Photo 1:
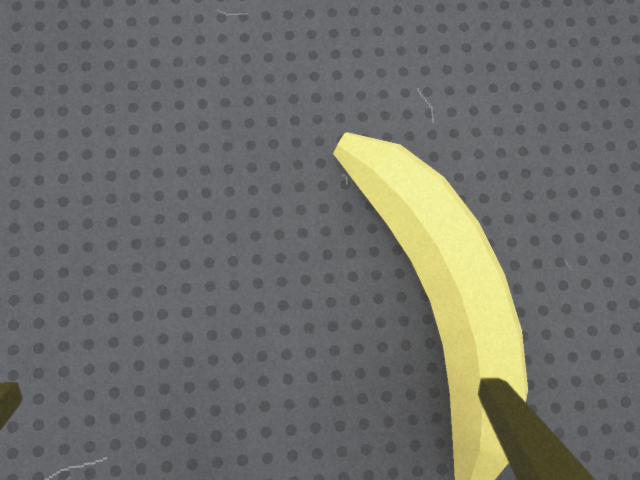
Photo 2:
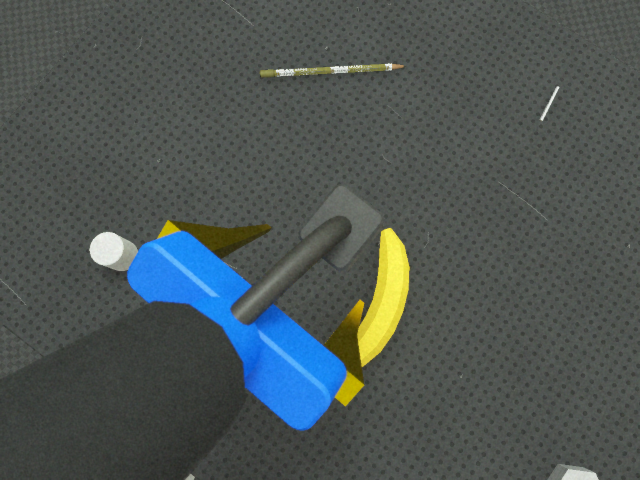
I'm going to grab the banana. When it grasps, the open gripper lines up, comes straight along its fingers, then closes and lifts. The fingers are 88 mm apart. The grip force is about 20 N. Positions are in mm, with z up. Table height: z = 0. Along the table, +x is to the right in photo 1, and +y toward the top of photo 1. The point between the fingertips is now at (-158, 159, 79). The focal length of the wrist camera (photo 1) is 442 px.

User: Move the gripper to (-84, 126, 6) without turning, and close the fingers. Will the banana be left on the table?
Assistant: No.
